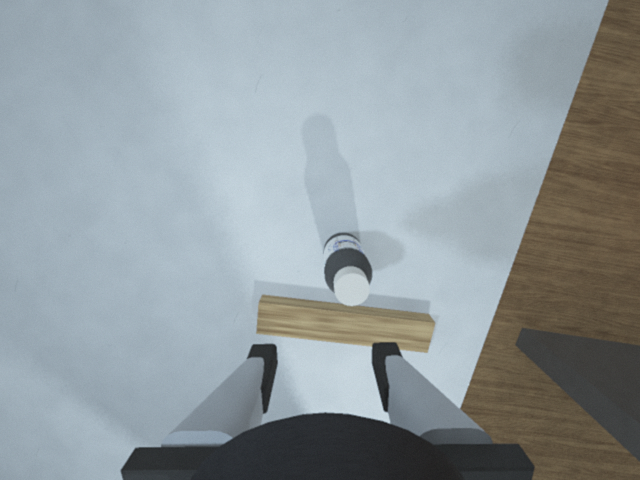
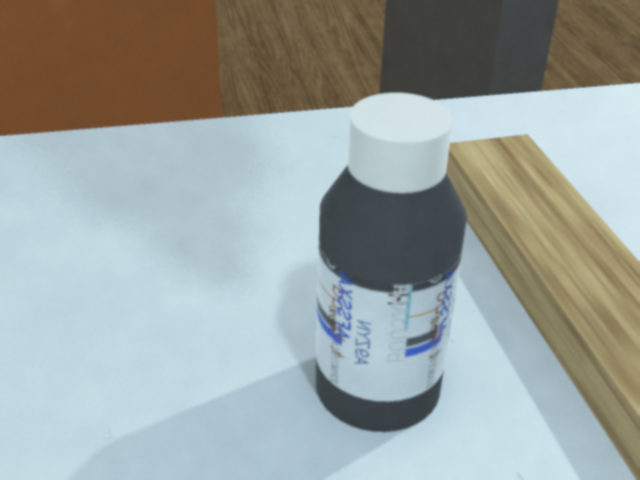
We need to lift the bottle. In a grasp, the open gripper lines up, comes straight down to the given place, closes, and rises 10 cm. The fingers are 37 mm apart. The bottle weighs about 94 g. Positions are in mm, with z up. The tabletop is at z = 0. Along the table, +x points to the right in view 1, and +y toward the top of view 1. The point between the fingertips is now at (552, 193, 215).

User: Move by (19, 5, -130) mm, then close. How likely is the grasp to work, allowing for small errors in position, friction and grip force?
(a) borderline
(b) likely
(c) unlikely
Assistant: c

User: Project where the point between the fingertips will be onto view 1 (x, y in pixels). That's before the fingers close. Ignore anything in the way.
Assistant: (345, 247)

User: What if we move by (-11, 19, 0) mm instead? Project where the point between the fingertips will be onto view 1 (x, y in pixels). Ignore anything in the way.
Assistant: (296, 309)

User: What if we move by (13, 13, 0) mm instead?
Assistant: (359, 325)

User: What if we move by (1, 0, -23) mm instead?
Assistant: (326, 321)

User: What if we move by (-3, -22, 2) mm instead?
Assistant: (317, 402)
